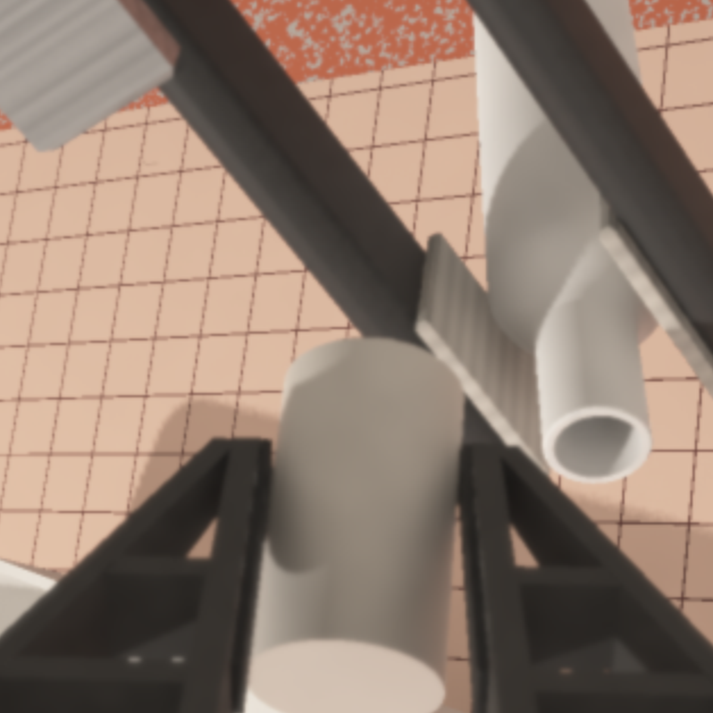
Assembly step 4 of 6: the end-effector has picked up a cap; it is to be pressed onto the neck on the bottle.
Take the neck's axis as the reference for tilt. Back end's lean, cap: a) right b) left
b
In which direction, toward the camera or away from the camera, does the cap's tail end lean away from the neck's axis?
away
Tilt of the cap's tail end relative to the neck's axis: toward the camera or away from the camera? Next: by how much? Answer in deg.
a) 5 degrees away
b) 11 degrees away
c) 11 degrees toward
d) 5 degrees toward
b
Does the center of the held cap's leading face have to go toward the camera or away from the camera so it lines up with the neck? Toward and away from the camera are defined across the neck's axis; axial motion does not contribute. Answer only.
away
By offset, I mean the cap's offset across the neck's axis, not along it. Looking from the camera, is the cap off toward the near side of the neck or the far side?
Near side
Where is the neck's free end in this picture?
(597,447)
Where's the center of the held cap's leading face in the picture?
(374,389)
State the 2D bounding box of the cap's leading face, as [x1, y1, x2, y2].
[285, 334, 464, 438]
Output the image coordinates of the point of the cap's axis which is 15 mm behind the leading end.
(358,543)
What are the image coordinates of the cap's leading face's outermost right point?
(464,390)
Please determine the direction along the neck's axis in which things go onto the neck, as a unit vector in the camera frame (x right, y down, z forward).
[0.02, -0.70, 0.72]
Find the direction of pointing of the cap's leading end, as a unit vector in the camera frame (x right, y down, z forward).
[0.09, -0.83, 0.56]
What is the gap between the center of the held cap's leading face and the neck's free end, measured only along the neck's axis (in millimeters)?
13.3 mm
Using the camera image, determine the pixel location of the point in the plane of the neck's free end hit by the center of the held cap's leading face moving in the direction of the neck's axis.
(376,287)
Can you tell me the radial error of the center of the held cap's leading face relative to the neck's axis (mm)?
29.3 mm
